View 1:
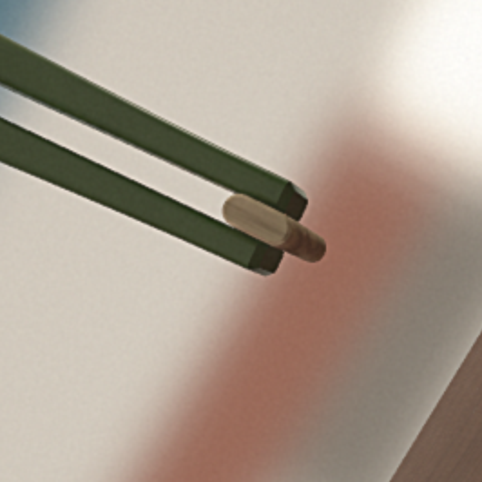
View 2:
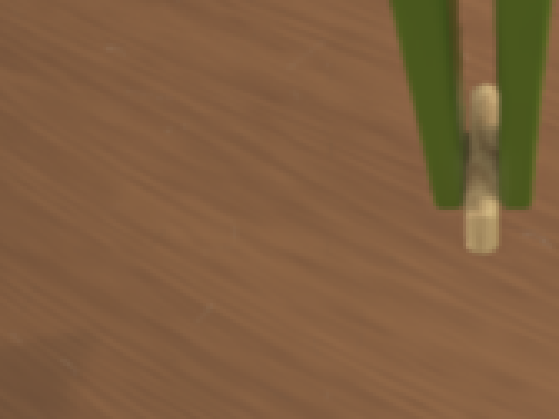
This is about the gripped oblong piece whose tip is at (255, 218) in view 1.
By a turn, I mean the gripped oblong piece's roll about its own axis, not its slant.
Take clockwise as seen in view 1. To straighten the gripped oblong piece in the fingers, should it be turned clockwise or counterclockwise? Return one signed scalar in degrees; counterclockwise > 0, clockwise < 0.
1
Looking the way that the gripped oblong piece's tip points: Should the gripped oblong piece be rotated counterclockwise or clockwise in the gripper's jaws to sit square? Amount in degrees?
clockwise, 1°
